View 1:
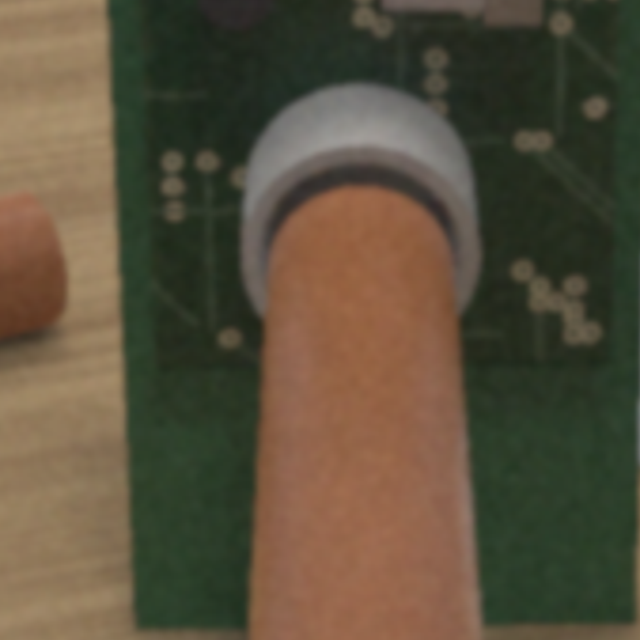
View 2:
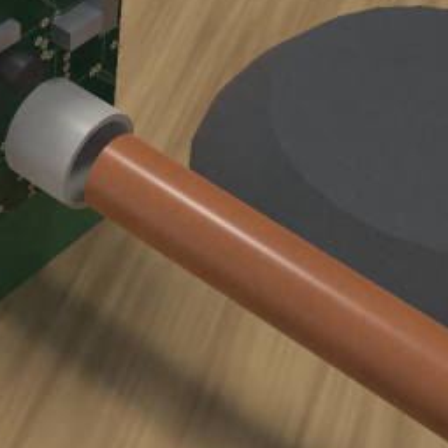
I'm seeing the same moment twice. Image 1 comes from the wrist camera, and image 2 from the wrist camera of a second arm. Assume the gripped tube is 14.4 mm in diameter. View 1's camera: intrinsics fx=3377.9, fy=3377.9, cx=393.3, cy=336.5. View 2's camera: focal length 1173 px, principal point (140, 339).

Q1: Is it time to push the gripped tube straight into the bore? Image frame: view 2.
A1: Yes. It's lined up and straight, so guide it straight in.
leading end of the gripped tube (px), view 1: (360, 273)
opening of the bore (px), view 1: (360, 256)
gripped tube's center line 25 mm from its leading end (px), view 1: (362, 414)
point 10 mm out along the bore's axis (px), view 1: (361, 308)
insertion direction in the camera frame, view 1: [-0.02, -0.41, 0.91]
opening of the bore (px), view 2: (99, 162)
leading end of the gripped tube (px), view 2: (111, 170)
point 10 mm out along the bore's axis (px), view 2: (143, 190)
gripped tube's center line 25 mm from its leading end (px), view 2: (227, 244)
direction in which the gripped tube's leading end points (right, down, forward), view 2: [-0.77, -0.53, 0.36]
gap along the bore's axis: 2.9 mm
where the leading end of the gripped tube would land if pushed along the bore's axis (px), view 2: (99, 162)
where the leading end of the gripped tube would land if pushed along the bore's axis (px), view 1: (360, 258)
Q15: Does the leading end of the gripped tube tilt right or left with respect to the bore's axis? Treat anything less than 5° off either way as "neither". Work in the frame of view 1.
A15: neither
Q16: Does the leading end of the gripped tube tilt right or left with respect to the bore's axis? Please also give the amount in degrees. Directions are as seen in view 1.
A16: 0°
